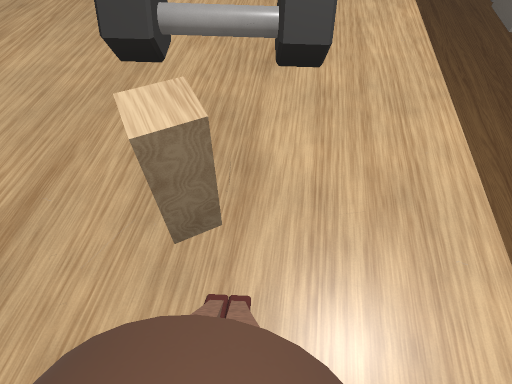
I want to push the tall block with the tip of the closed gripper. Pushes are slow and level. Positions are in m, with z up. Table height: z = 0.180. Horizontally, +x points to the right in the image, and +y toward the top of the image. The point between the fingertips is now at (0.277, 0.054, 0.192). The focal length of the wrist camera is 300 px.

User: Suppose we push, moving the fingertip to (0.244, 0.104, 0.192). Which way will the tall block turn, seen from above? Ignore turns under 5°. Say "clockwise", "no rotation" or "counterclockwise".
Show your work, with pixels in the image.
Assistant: The push goes from (228, 311) to (171, 215).
In the image, it goes mostly up.
The center of mass is at (178, 172). Projected to the push's height, it's at (187, 204).
The push's line passes left of the center of mass.
Pushing up, left of the center of mass, turns it clockwise.
Answer: clockwise

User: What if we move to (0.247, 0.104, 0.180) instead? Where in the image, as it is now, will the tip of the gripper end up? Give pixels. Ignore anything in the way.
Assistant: (181, 225)
